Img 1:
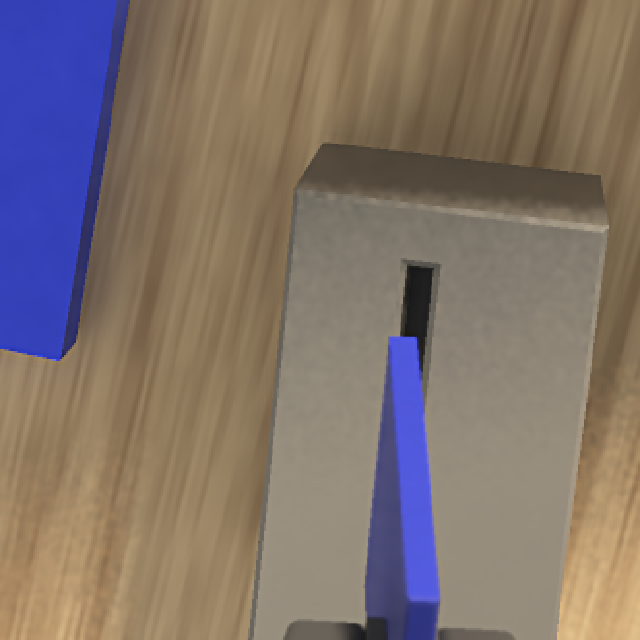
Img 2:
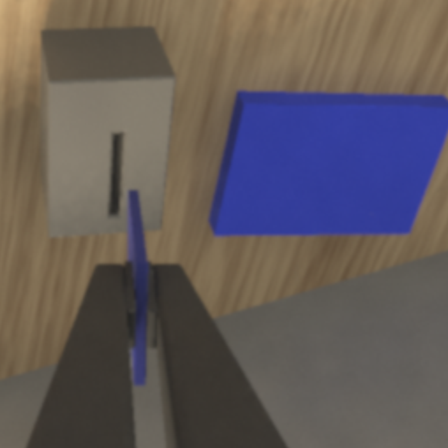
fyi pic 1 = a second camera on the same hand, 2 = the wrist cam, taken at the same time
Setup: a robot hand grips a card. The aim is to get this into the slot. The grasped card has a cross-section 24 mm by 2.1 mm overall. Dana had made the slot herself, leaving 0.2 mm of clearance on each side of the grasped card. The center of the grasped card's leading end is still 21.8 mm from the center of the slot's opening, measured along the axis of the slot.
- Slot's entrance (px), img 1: (405, 397)
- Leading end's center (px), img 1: (389, 464)
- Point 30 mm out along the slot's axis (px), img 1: (379, 511)
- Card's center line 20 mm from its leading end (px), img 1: (399, 626)
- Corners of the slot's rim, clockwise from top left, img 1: (406, 266), (433, 269), (404, 526), (378, 523)
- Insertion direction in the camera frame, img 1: [0.12, -0.15, 0.98]
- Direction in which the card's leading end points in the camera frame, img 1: [0.01, -0.42, 0.91]
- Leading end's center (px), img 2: (132, 242)
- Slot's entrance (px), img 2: (116, 176)
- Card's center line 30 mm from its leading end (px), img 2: (140, 319)
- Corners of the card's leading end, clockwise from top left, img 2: (128, 189), (138, 189), (136, 293), (127, 293)
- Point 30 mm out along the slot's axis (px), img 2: (139, 266)
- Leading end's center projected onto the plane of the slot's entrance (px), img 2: (116, 179)
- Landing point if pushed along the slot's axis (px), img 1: (406, 387)

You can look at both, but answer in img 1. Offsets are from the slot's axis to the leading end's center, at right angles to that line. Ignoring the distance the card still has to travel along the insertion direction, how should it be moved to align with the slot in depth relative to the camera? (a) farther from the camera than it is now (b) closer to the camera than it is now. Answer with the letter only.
a

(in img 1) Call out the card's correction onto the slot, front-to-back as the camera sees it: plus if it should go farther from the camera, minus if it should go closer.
+1 mm

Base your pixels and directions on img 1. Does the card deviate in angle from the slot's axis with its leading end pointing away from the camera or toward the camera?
Toward

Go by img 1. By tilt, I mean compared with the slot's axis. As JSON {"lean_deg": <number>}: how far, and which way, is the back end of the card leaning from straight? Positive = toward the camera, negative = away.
{"lean_deg": -15}

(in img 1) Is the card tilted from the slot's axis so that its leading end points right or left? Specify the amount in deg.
Left, 9°
